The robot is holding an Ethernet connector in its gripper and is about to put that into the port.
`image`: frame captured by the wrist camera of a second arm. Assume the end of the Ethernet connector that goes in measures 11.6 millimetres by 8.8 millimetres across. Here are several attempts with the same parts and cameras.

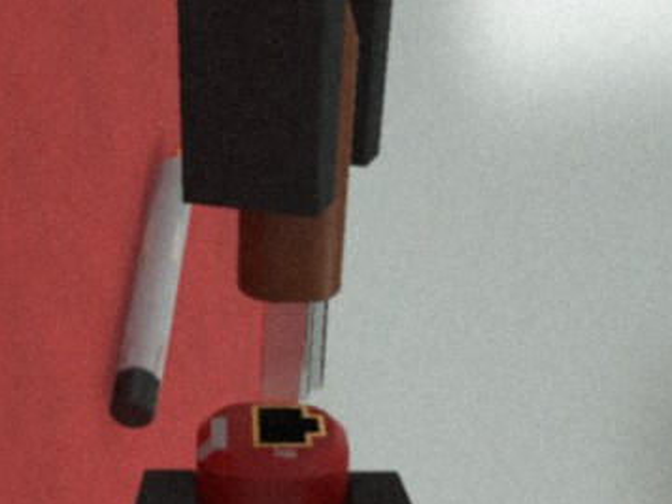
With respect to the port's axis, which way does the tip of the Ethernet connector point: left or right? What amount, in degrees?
0°

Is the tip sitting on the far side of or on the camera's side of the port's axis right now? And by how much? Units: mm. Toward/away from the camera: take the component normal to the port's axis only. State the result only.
0.0 mm

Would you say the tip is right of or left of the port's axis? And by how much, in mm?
0.1 mm right

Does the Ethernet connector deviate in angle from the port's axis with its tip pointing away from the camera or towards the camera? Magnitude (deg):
0°
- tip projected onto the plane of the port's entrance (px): [282, 425]
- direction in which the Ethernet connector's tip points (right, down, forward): [-0.01, 0.85, 0.52]

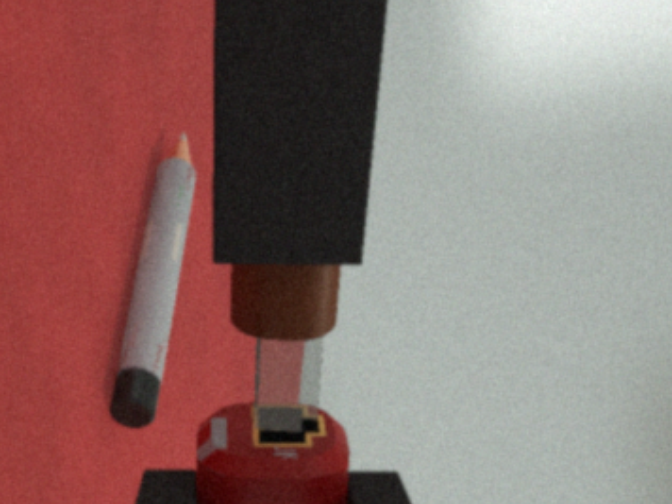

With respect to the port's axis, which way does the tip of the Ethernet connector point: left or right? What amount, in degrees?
1° left

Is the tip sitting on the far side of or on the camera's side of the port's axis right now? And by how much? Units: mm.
4.6 mm to the camera's side

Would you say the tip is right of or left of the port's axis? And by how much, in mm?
0.4 mm left

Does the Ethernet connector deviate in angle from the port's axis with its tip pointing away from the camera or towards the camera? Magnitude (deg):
6° away
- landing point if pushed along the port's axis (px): [278, 439]
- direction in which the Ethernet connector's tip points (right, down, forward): [0.00, 0.79, 0.61]

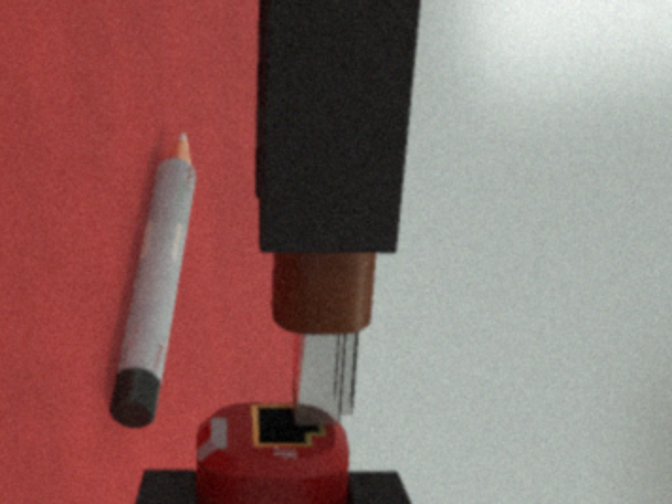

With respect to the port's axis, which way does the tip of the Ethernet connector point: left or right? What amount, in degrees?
0°

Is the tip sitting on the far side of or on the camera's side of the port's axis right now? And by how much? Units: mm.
5.7 mm to the far side

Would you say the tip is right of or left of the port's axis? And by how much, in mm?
5.0 mm right

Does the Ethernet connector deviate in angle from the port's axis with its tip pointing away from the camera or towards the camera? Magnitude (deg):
0°
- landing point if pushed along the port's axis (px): [315, 409]
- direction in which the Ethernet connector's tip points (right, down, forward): [0.00, 0.85, 0.52]

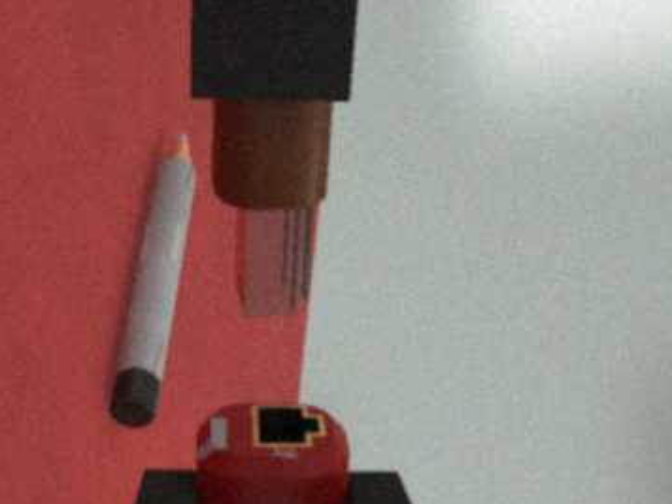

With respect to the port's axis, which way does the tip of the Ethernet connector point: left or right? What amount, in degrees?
1° left

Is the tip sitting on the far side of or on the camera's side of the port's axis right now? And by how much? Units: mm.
5.0 mm to the camera's side

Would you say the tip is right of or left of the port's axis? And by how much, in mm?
3.1 mm left

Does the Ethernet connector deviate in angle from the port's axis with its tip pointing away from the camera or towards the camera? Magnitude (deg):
2° away
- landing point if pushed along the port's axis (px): [259, 440]
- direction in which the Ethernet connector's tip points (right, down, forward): [-0.01, 0.83, 0.56]

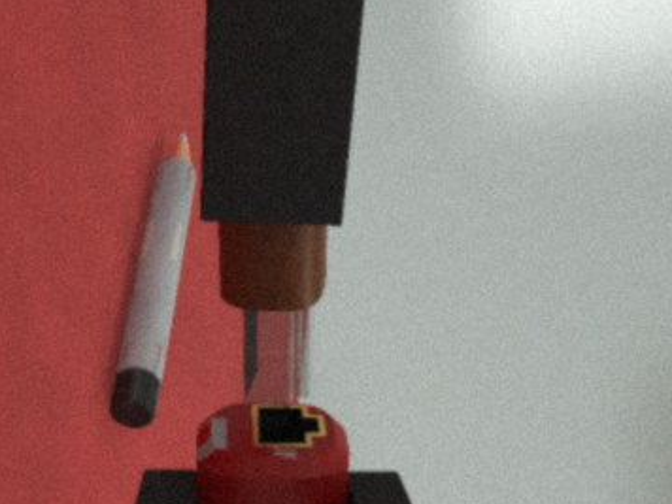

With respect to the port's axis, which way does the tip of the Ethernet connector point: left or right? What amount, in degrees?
2° right

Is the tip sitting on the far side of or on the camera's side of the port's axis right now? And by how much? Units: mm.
1.9 mm to the far side

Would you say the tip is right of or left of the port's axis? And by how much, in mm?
1.3 mm left

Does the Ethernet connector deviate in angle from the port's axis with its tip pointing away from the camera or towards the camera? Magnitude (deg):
1° away
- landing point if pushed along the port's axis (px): [272, 418]
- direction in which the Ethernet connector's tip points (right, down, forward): [0.03, 0.85, 0.53]

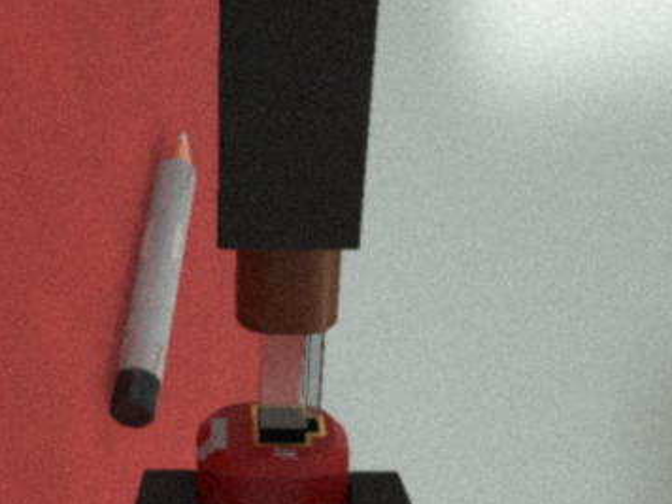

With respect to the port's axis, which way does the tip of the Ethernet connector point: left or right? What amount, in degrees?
0°

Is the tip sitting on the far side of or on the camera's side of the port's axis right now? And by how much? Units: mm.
0.0 mm

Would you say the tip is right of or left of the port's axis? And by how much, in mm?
0.0 mm

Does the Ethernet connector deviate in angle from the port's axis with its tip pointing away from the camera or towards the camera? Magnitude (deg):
0°
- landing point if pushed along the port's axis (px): [281, 425]
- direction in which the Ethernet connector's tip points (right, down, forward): [0.00, 0.85, 0.52]

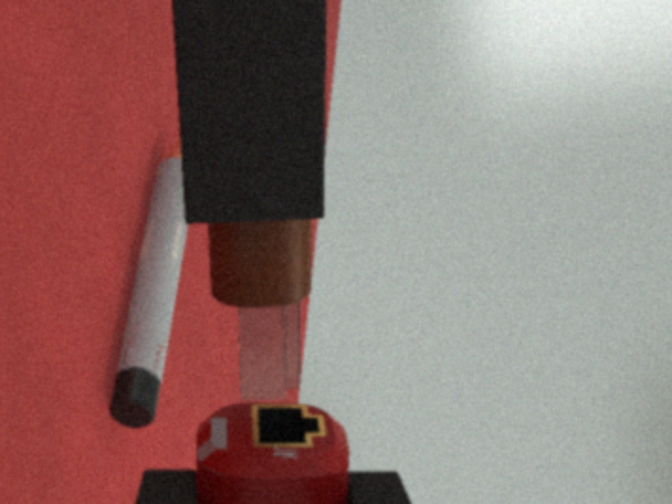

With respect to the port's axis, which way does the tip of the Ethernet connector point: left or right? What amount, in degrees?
3° right

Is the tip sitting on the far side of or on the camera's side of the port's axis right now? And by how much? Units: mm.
4.7 mm to the far side

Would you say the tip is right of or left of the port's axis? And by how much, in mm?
3.0 mm left

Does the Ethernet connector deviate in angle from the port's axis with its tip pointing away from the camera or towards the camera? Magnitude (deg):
0°
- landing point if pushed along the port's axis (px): [261, 410]
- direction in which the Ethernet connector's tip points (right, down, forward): [0.05, 0.85, 0.53]

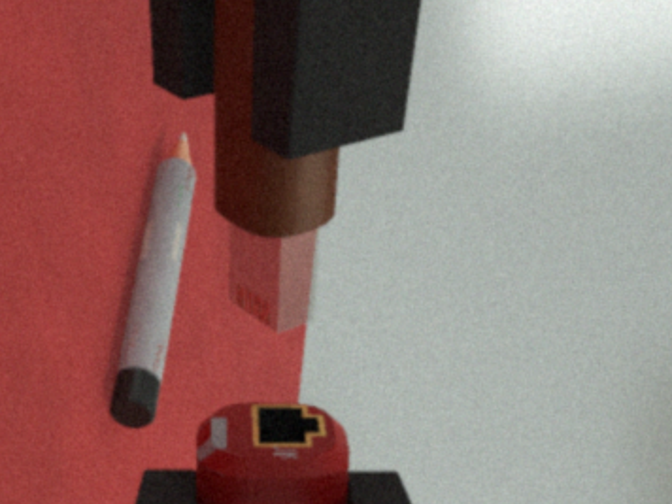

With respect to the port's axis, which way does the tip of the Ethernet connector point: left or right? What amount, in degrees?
0°

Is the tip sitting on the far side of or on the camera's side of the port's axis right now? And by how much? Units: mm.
3.8 mm to the far side

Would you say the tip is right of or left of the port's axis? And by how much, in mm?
2.1 mm left

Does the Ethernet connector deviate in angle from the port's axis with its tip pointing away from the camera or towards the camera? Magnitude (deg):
7° away
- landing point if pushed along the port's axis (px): [267, 413]
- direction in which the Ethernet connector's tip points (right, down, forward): [0.00, 0.78, 0.63]
